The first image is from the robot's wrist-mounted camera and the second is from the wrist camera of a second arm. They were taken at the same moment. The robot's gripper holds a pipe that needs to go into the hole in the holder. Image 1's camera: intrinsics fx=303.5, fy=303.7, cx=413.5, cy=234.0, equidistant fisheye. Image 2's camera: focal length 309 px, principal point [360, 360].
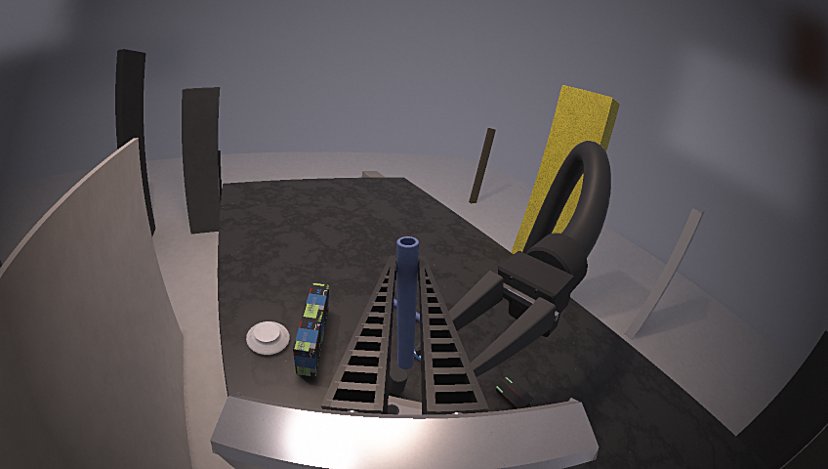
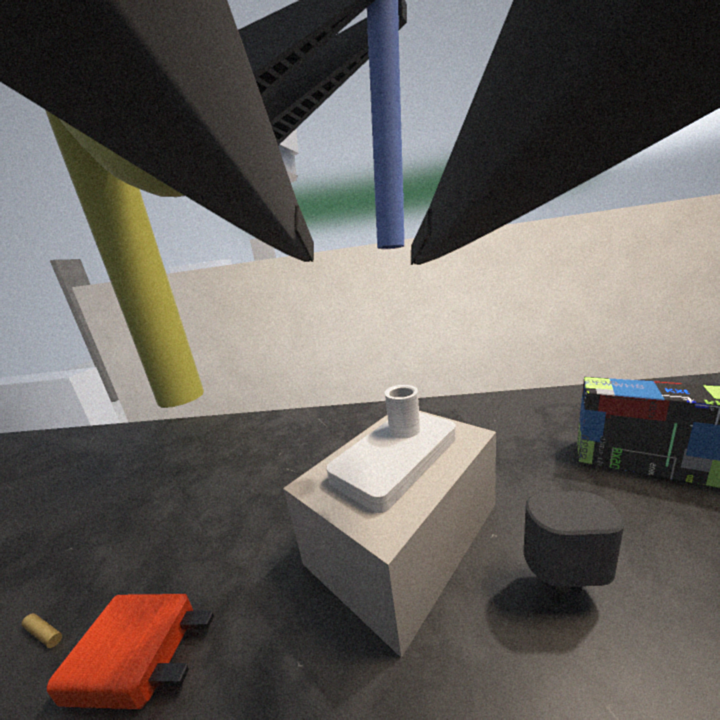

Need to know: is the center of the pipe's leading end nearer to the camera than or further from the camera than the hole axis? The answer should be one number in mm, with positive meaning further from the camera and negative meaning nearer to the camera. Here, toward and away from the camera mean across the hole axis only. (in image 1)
2.7

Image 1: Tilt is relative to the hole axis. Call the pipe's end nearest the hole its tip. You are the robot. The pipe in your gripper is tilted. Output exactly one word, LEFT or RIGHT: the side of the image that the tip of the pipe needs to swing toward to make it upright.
LEFT

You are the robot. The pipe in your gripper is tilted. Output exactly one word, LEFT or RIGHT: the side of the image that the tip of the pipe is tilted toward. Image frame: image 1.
RIGHT

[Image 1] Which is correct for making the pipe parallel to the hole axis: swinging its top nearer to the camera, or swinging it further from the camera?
further
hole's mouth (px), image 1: [392, 410]
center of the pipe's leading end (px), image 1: [405, 363]
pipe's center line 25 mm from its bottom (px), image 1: [405, 345]
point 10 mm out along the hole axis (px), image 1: [393, 405]
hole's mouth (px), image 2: [400, 391]
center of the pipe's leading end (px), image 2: [390, 247]
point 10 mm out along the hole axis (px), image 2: [399, 376]
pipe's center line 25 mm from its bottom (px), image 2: [389, 194]
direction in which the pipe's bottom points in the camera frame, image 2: [0.06, 0.98, 0.18]
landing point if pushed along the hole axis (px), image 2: [404, 392]
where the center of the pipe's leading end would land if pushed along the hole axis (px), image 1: [392, 408]
